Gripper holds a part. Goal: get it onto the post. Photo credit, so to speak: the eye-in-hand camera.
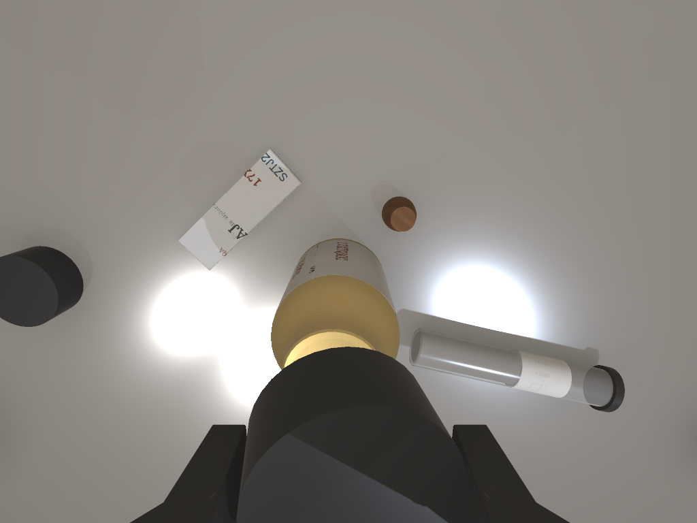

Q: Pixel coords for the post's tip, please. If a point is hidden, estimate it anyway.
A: (332, 376)
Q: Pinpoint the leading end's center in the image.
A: (340, 428)
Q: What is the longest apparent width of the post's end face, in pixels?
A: 98 px
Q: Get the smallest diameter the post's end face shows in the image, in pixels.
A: 85 px
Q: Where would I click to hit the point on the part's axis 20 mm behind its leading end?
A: (355, 498)
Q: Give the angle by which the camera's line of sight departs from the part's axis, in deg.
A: 39°
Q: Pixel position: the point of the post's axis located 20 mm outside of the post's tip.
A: (330, 412)
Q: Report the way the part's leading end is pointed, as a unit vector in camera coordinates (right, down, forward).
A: [-0.16, -0.25, 0.95]
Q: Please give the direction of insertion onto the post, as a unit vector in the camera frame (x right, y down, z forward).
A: [0.00, -0.29, 0.96]
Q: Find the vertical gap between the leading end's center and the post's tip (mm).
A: 47.3 mm
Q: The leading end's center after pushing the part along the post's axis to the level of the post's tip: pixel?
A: (343, 335)
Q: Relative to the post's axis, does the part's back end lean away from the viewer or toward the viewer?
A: Toward
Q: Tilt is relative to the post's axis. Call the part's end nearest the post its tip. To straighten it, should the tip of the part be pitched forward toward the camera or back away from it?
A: The tip should be pitched forward toward the camera.
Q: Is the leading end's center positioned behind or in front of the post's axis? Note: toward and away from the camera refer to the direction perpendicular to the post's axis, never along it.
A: In front
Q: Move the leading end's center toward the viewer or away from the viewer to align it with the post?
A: Away
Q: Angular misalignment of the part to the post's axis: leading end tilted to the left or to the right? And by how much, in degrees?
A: Left, 9°
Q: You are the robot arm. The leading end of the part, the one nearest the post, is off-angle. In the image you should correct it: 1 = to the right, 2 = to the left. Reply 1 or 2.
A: 1
